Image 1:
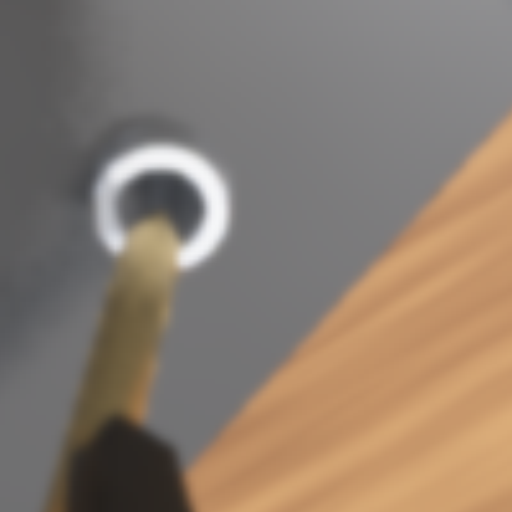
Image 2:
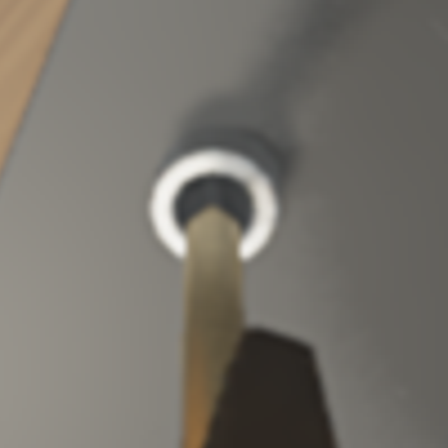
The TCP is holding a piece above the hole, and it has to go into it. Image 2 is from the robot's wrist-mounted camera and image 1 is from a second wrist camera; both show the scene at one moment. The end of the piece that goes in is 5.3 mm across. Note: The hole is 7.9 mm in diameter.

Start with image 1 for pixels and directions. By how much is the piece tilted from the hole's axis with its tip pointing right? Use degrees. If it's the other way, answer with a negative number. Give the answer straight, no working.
5

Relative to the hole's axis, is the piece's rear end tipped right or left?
left

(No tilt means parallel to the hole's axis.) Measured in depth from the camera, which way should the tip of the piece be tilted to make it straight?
Away from the camera

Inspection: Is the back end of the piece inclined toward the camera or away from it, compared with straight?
The back end is inclined 2° away from the camera.
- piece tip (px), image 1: [160, 214]
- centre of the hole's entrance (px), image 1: [160, 210]
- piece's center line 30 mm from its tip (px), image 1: [118, 373]
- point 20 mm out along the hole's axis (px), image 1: [156, 303]
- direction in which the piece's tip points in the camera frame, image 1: [0.14, -0.34, 0.93]
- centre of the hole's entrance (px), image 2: [213, 211]
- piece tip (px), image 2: [212, 209]
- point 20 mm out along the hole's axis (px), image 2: [197, 303]
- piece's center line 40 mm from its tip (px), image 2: [215, 388]
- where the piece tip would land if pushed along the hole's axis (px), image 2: [212, 208]
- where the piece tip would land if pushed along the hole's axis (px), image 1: [160, 213]
